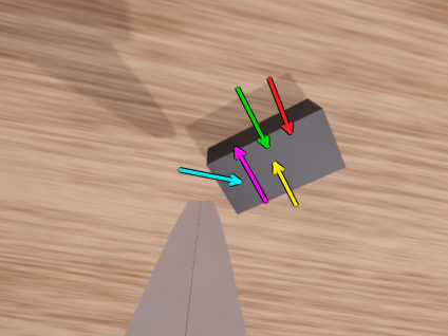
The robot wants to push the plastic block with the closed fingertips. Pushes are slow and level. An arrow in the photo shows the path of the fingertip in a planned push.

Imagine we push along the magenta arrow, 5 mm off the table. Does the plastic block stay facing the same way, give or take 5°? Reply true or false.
false
